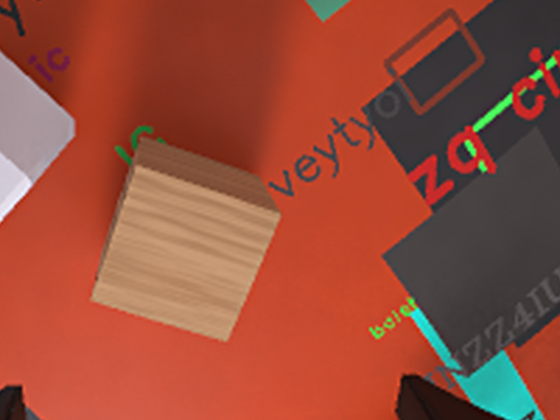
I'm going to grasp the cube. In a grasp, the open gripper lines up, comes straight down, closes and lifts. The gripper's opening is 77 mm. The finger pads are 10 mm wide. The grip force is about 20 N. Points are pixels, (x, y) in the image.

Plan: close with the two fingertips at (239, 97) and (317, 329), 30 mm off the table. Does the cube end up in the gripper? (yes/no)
no
